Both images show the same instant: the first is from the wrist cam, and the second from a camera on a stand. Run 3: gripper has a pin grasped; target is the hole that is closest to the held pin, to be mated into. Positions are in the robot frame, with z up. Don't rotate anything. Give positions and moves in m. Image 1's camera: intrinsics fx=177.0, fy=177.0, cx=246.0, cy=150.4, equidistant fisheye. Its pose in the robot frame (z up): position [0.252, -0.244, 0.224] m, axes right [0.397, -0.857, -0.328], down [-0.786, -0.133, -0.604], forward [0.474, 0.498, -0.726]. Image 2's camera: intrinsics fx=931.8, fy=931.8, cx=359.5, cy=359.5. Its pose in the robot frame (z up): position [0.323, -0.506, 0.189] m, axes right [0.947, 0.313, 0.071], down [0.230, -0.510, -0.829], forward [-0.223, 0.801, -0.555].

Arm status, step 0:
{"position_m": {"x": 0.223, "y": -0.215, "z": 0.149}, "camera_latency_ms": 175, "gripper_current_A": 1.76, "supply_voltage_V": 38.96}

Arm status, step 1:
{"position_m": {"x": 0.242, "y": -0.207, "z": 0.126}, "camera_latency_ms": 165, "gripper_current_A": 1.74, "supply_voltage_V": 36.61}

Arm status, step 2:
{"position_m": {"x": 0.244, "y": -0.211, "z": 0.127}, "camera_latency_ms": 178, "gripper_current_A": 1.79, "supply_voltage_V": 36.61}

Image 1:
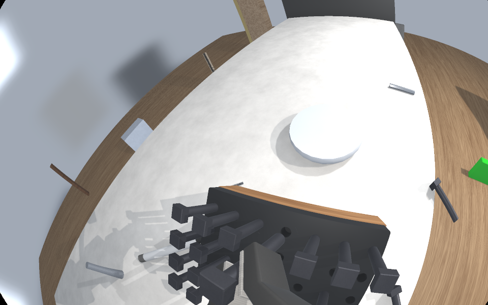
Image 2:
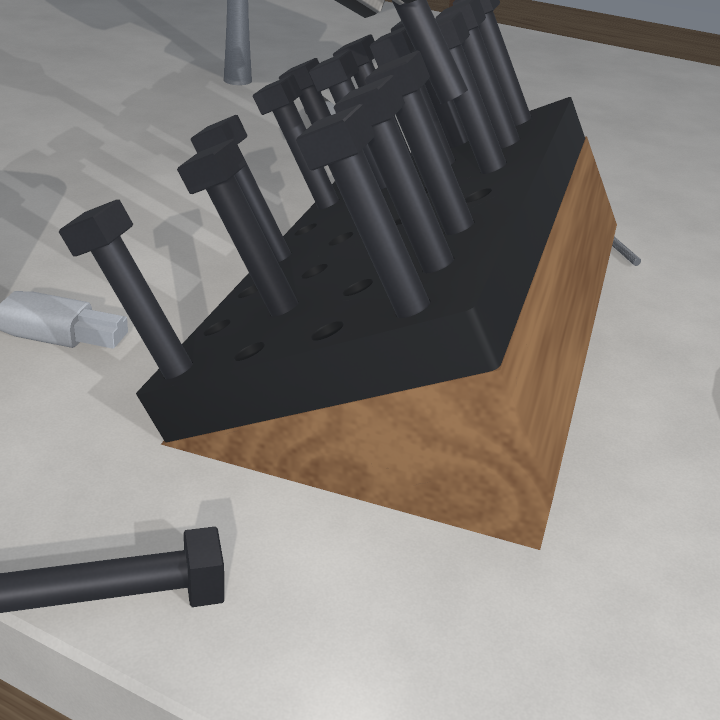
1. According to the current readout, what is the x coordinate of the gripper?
0.244 m

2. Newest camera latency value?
178 ms

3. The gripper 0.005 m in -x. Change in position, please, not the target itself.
{"x": -0.005, "y": 0.000, "z": 0.000}

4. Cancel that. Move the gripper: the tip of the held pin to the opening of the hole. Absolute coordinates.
{"x": 0.256, "y": -0.207, "z": 0.094}
